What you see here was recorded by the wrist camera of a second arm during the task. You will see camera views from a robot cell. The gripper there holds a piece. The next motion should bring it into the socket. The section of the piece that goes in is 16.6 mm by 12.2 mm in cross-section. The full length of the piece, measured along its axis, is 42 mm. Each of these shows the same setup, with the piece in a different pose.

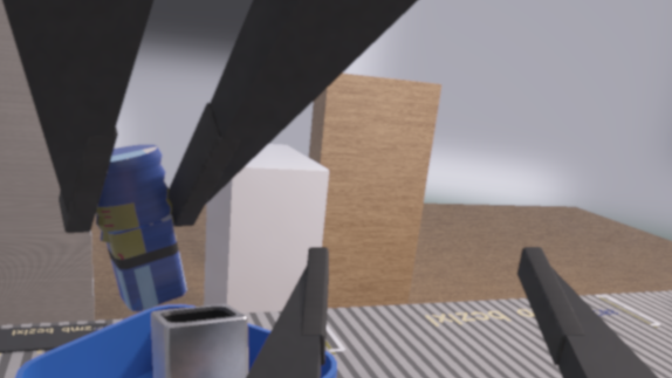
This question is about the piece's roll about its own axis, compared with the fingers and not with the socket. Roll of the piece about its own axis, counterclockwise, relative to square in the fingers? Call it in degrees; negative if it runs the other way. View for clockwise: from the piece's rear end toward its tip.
2
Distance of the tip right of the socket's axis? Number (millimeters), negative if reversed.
-12.0
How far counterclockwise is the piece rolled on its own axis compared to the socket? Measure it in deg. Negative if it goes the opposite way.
5
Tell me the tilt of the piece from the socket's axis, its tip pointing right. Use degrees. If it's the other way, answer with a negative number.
8
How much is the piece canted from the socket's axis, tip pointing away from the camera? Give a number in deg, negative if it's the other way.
19
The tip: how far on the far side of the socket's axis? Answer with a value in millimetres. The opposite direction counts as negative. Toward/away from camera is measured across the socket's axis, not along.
3.7
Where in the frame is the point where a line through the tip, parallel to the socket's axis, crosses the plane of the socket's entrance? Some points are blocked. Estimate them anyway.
(155, 313)

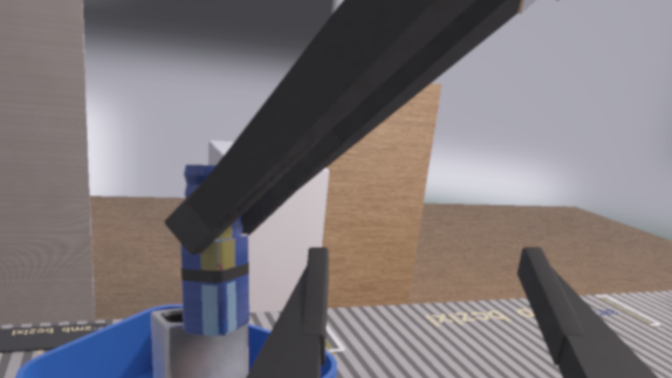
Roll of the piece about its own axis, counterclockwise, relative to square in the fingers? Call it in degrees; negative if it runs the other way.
-6
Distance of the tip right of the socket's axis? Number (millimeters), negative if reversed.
5.0
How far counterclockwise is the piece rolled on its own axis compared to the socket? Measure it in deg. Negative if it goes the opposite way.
41
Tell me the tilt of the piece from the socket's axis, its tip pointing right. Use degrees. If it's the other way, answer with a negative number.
0
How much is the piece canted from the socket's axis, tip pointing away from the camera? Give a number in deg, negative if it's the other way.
0
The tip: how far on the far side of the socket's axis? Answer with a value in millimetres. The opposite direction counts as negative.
-15.6
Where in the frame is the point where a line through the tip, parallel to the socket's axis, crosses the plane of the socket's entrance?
(217, 327)

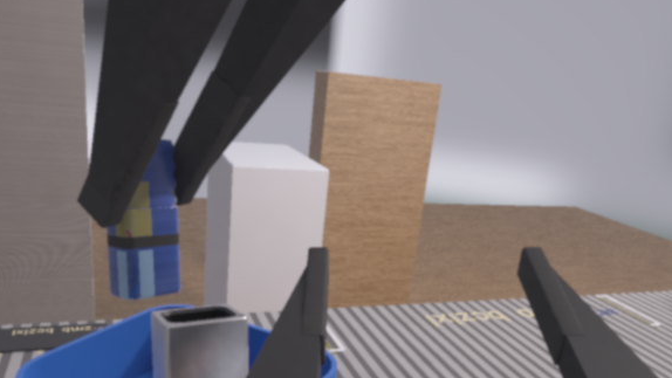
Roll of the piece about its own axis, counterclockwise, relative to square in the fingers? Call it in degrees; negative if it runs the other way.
-13
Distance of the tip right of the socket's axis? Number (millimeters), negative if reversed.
-14.0
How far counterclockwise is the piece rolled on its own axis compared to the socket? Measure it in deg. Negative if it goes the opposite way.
18
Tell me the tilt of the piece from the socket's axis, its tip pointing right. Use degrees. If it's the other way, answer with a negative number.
0
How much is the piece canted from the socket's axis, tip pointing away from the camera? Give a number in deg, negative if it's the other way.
0
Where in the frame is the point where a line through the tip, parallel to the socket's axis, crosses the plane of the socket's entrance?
(147, 316)

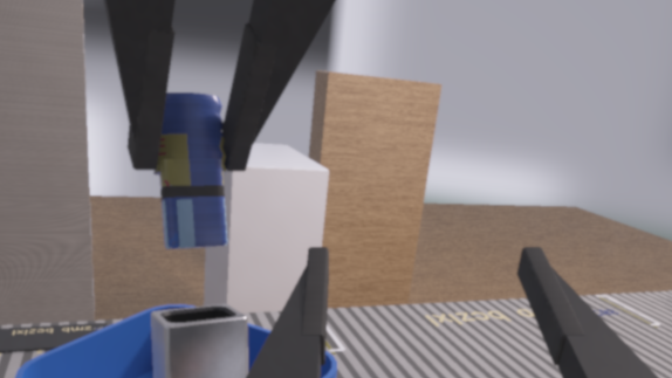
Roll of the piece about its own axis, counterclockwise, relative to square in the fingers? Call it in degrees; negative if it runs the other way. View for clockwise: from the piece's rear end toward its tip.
-9
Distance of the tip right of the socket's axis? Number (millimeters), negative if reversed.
-0.1
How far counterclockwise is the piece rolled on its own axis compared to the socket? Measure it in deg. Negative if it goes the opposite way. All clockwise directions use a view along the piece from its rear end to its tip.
-9
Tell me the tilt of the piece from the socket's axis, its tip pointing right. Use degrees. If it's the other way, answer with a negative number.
2
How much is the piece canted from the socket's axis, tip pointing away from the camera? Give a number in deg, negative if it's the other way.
-9
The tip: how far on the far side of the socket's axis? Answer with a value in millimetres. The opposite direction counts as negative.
0.1
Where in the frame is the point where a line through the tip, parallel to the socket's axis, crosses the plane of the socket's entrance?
(198, 314)

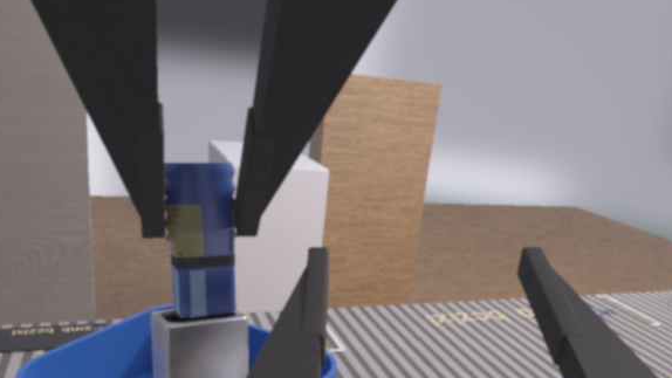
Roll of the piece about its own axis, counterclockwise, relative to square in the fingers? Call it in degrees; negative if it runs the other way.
7
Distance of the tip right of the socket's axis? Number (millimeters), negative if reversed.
1.9
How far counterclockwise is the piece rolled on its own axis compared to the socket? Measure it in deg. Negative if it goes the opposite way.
-5
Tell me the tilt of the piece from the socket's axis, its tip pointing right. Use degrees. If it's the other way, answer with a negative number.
1
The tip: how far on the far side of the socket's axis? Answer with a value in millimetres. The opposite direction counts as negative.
0.8
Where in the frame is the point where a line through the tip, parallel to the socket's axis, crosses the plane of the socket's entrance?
(205, 313)

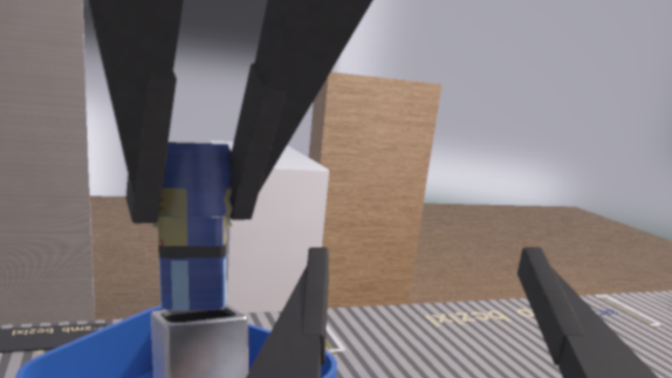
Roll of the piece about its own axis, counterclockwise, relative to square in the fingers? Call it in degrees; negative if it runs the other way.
-20
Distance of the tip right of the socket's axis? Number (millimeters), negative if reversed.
-0.9
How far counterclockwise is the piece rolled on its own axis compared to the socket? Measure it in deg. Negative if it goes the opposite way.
-20
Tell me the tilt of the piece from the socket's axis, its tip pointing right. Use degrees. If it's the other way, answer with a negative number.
0
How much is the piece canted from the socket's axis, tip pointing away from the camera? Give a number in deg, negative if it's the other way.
2
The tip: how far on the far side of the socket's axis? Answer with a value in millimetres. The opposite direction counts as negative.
-11.9
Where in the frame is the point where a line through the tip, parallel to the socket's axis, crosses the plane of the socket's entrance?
(195, 325)

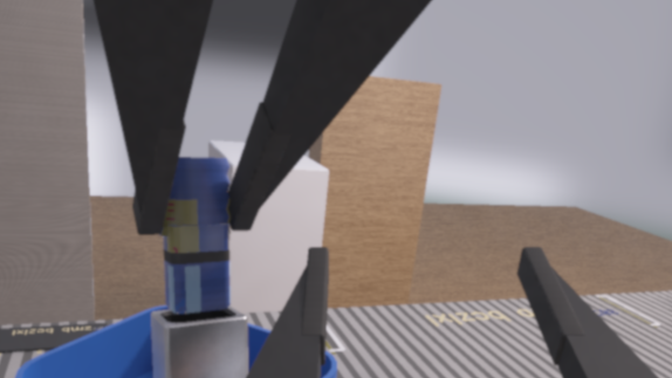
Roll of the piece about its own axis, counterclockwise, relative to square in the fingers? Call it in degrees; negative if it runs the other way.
0
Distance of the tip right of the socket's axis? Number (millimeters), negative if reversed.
0.0
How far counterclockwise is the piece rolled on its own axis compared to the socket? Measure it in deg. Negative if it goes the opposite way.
0
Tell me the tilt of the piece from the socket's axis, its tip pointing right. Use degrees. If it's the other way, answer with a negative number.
0
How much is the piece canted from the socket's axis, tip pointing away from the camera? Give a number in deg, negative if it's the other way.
0
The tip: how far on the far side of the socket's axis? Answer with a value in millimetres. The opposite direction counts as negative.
0.0
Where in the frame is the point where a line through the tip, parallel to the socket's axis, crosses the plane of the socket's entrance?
(198, 314)

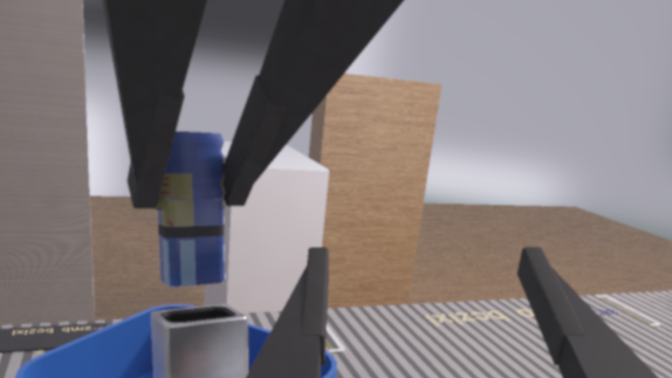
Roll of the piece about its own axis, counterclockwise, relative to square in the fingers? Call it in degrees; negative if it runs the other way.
-1
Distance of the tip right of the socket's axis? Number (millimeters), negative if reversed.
-1.3
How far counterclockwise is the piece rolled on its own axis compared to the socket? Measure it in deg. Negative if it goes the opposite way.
1
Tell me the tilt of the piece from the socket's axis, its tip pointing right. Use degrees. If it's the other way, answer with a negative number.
0
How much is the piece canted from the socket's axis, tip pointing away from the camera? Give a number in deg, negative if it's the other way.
0
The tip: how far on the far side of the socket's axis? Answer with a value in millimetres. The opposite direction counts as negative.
2.6
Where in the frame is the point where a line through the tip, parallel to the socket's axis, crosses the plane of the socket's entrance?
(193, 312)
